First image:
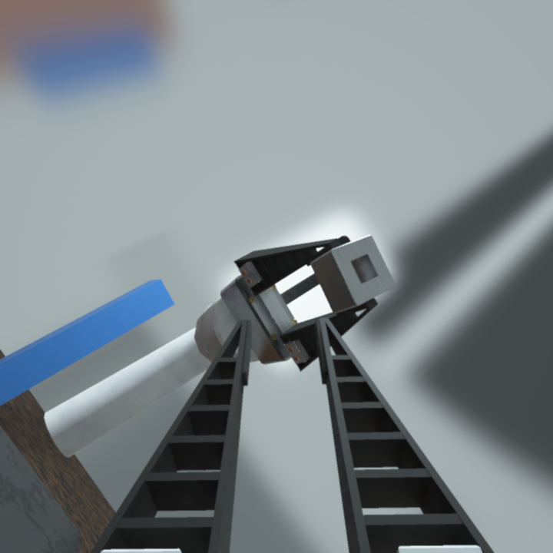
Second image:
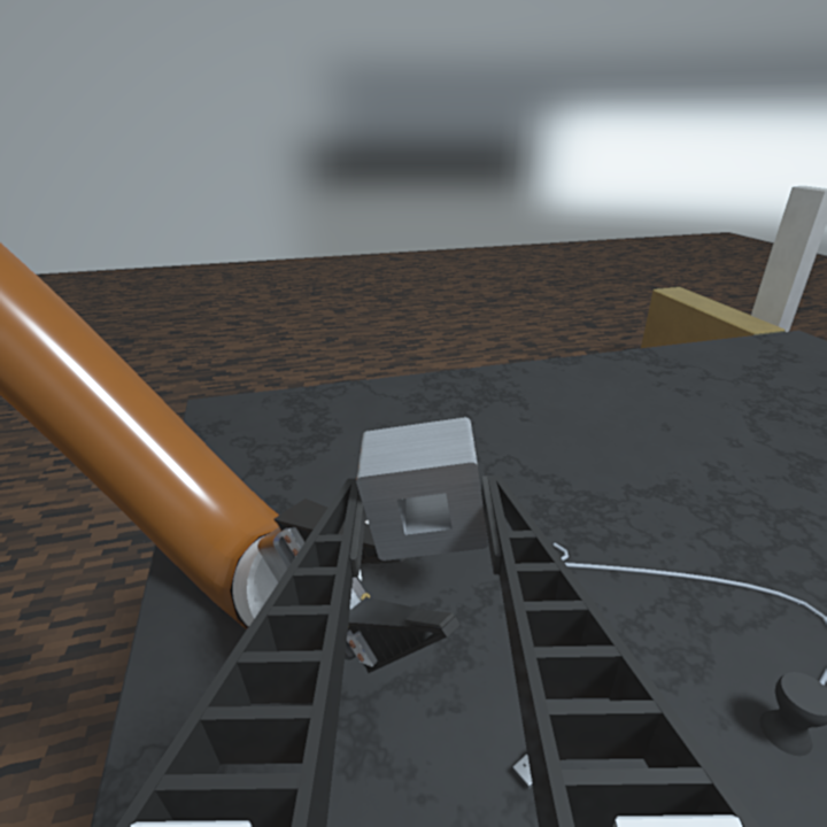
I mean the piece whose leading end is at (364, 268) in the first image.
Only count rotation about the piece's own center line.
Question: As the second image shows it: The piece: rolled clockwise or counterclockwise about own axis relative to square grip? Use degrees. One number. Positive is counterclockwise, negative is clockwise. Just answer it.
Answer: 8
